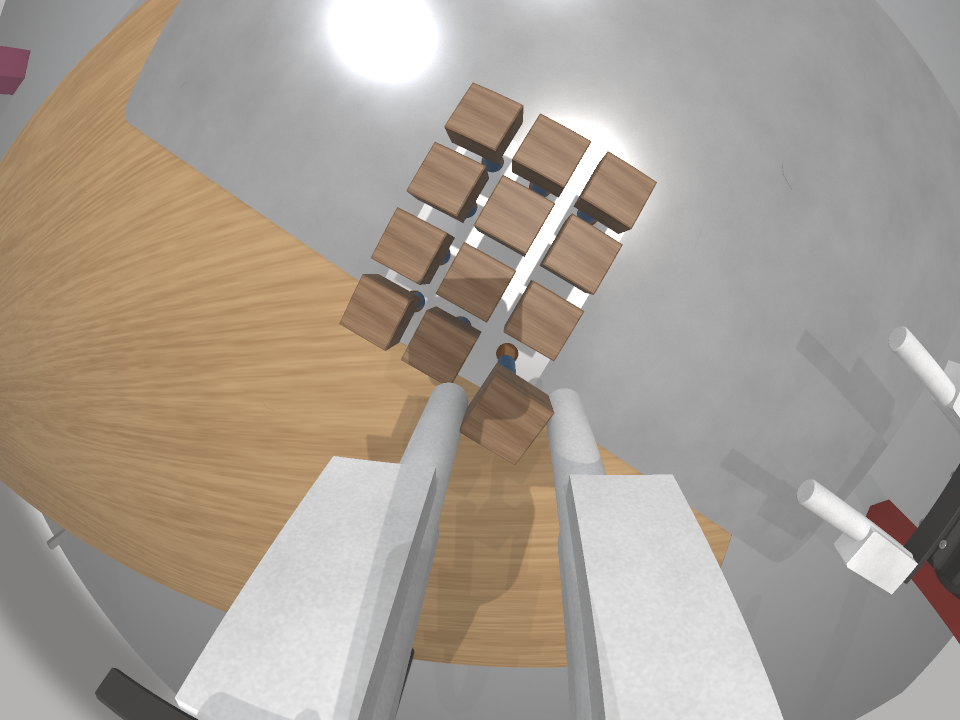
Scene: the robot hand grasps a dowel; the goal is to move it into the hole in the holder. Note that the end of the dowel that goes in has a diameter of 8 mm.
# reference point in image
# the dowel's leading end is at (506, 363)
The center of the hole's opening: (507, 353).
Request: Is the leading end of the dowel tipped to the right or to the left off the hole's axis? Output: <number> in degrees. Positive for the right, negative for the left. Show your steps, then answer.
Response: Leading end at (506, 363)
50 mm back along its center line: (506, 397)
If it were straight, that would be at (503, 396)
The difference has a component of 2.5 px to the right
At about 3.07 px/mm, that's 2.5 / 3.07 = 0.8 mm
Its rear end leans asin(0.8 / 50) = 1° that way, so its leading end points to the left
Final answer: -1
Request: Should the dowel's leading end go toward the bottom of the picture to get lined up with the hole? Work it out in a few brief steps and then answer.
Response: Leading end at (506, 363), hole at (507, 353)
Gap along the axis ≈ 7.8 mm
Pushed straight in, it lands at (506, 360)
Its miss has a component of 6.2 px toward the bottom of the picture
Scale that way ≈ 2.11 px/mm
Offset = 6.2 / 2.11 = 2.9 mm
Final answer: no
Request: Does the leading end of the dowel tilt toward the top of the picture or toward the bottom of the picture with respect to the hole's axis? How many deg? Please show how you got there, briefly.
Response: Leading end at (506, 363)
50 mm back along its center line: (506, 397)
If it were straight, that would be at (503, 396)
The difference has a component of 0.6 px toward the bottom of the picture
At about 2.93 px/mm, that's 0.6 / 2.93 = 0.2 mm
Its rear end leans asin(0.2 / 50) = 0° that way
Final answer: 0°
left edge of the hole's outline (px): (495, 353)
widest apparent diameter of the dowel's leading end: 18 px
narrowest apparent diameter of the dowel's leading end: 17 px
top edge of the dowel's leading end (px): (506, 354)
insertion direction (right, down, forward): [0.08, -0.21, 0.98]
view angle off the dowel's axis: 13°
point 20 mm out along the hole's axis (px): (506, 363)
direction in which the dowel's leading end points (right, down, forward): [0.06, -0.21, 0.98]
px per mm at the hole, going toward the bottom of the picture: 2.1
